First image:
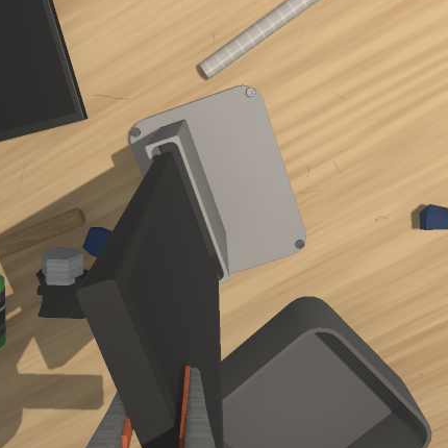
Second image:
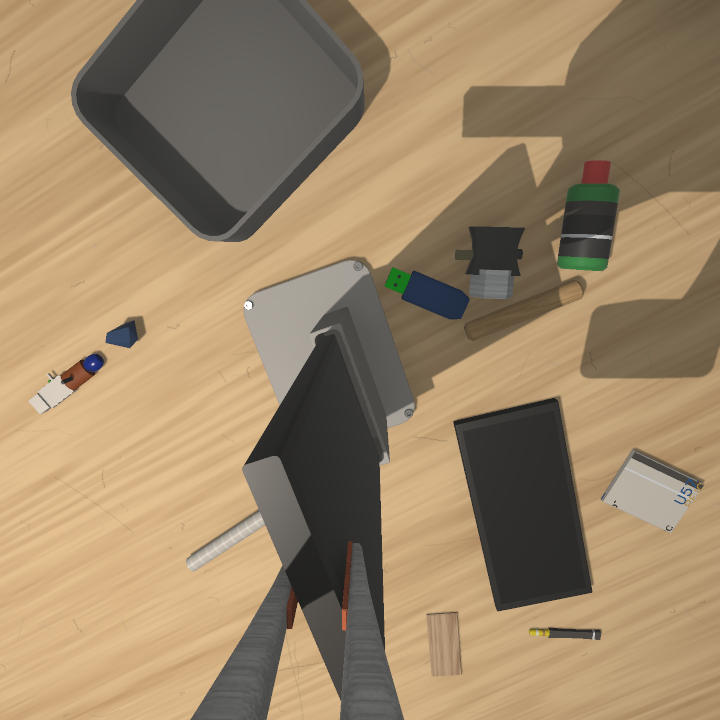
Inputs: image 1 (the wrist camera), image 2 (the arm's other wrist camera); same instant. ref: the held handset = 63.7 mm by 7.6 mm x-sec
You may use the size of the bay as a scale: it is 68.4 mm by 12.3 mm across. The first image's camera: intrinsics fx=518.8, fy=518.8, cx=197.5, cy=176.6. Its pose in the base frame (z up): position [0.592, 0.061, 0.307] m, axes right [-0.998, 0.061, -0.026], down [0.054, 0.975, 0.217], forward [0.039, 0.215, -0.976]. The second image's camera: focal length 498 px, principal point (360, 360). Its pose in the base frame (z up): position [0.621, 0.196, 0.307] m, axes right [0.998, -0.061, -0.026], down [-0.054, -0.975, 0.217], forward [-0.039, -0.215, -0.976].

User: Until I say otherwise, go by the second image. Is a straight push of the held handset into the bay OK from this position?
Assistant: Yes. It's lined up and straight, so slide it straight in.
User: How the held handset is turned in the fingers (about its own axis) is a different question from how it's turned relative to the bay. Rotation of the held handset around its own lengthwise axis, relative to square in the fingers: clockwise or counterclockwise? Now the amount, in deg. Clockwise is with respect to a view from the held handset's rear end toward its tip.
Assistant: 19° counterclockwise
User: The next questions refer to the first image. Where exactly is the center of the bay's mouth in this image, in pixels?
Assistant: (188, 215)
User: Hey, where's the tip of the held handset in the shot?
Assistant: (188, 220)
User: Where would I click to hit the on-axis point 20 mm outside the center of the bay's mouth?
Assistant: (186, 229)
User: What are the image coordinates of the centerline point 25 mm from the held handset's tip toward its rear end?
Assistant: (185, 239)
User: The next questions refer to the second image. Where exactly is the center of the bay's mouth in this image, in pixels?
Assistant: (350, 400)
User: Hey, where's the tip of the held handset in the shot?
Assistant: (350, 400)
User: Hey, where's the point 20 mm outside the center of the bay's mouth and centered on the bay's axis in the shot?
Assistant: (348, 413)
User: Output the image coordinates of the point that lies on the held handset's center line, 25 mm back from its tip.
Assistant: (347, 418)
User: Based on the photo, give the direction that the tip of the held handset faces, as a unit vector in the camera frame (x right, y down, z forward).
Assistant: [0.03, -0.22, 0.98]
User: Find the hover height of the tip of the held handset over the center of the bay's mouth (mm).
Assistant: 3.8
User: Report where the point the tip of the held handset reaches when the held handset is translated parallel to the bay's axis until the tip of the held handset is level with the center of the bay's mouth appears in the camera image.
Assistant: (350, 398)
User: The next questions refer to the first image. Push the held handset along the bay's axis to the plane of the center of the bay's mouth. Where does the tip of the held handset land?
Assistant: (188, 217)
